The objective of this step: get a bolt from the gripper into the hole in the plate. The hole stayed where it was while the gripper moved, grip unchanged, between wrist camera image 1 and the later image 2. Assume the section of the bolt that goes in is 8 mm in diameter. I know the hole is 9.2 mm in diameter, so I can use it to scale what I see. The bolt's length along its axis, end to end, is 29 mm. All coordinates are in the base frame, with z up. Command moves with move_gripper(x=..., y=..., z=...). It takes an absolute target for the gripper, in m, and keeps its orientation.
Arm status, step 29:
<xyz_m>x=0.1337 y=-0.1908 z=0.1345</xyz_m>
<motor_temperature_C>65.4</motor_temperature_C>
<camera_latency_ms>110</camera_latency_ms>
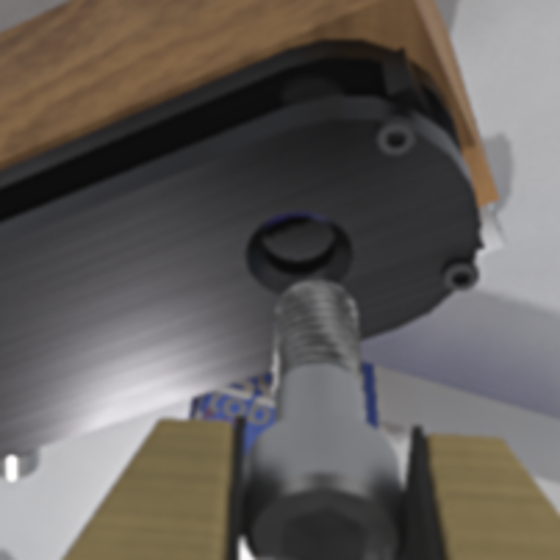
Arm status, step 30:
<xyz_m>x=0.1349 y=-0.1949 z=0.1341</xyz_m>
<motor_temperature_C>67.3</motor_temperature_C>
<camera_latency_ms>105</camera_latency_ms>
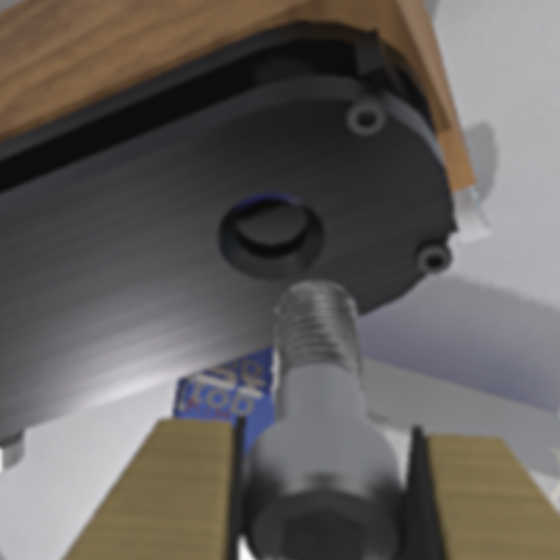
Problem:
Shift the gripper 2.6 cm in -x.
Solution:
move_gripper(x=0.1089, y=-0.1949, z=0.1341)
